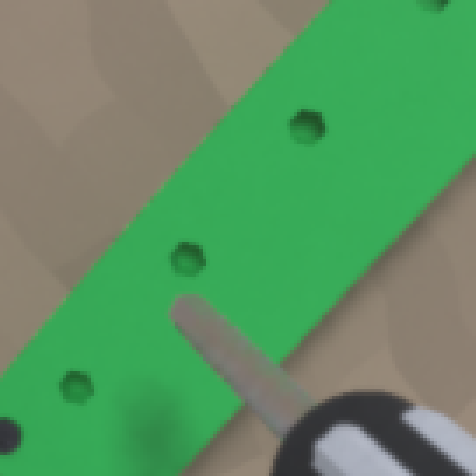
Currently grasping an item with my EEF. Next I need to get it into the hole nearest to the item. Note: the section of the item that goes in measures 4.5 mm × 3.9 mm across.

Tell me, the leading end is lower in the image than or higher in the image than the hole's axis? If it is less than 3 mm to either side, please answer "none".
none
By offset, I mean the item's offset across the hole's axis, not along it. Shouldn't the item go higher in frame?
No
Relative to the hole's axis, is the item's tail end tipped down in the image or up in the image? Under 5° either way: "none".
none
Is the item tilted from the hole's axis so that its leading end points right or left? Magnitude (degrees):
20° left
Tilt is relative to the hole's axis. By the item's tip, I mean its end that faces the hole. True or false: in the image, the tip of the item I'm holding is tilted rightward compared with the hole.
False
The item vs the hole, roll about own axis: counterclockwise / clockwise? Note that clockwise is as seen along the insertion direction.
counterclockwise
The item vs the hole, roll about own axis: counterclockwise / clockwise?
counterclockwise
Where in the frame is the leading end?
(188, 311)
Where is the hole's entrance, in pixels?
(188, 259)
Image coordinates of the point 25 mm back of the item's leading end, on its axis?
(249, 372)
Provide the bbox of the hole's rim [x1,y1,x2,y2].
[169, 241, 206, 277]
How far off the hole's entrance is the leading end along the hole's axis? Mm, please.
Unclear when looking along the axis: about 22 to 45 mm. A look from the side would settle it.
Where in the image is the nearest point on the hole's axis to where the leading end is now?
(143, 334)
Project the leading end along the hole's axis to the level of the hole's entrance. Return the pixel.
(225, 240)
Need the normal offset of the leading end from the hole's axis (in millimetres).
5.5
